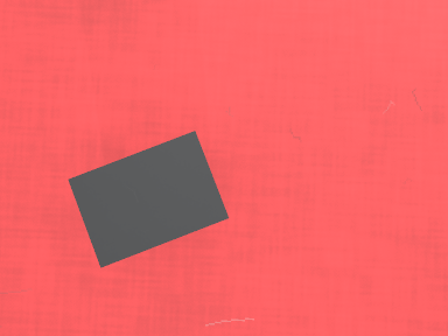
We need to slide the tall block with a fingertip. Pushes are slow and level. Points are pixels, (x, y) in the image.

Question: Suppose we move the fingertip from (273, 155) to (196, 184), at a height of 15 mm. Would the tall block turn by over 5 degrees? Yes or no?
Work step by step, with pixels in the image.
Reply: In the image, it goes mostly left.
The center of mass is at (156, 199).
The push's line passes through the center of mass.
Pushing left, through the center of mass, slides it with almost no turn.
Answer: No
